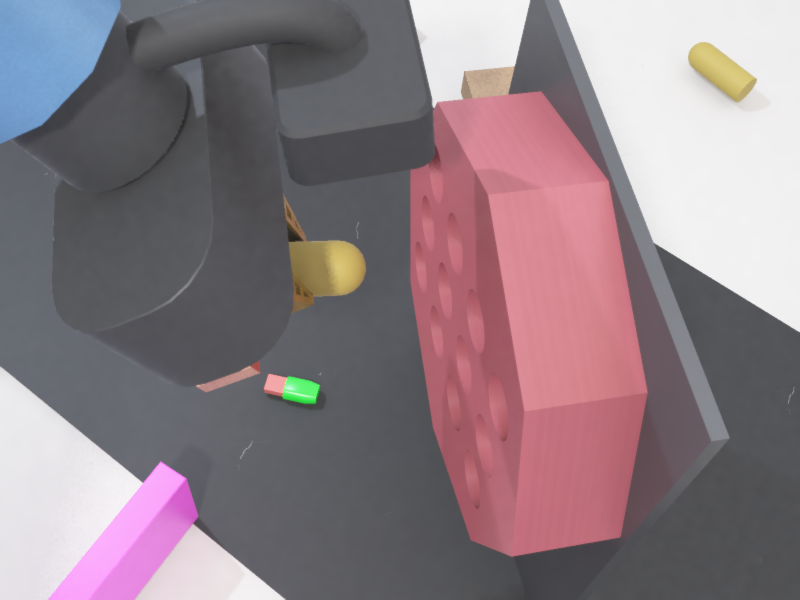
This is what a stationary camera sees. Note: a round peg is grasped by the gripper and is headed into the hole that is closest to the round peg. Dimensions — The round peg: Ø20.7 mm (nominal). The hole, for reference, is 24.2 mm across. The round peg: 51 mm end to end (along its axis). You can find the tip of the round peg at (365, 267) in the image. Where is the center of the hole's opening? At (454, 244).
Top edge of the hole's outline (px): (450, 212)
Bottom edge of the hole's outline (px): (458, 275)
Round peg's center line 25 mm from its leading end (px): (298, 269)
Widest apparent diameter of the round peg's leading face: 11 px
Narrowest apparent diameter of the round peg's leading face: 1 px
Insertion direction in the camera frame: [0.98, -0.13, 0.16]
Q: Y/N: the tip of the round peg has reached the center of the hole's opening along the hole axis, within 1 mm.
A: No
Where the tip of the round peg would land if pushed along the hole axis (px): (457, 255)
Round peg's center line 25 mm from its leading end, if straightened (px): (299, 275)
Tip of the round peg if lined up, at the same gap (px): (363, 255)
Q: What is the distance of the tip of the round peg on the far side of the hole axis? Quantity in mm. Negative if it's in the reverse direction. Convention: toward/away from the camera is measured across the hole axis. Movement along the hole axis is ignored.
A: -2.9
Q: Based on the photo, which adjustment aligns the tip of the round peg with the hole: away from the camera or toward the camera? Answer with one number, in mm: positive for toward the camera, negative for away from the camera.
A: -2.9
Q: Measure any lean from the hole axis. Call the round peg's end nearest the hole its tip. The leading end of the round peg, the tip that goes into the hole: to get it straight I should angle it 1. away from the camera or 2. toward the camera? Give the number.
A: 1
